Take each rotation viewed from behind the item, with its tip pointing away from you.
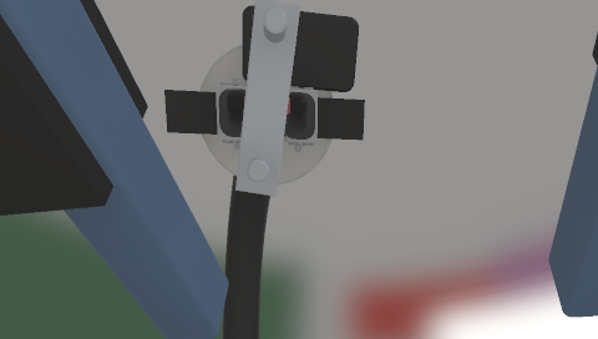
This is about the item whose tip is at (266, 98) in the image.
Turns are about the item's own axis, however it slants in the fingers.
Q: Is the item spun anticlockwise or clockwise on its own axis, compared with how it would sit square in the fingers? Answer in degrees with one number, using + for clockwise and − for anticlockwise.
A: -8

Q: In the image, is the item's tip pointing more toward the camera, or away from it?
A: toward
